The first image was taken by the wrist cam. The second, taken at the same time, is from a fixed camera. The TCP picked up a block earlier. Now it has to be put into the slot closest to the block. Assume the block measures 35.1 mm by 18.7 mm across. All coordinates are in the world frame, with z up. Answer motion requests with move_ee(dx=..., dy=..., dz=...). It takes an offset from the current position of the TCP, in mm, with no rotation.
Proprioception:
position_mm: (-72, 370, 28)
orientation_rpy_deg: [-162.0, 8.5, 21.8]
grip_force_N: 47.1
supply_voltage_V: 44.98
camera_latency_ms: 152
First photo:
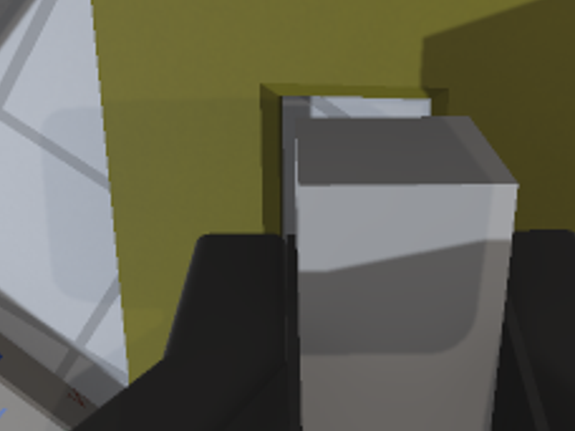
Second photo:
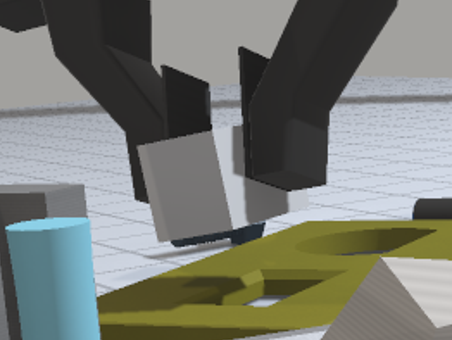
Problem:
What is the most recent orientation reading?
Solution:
[-162.0, 8.5, 21.8]
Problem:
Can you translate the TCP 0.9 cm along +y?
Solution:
move_ee(dx=0, dy=9, dz=0)
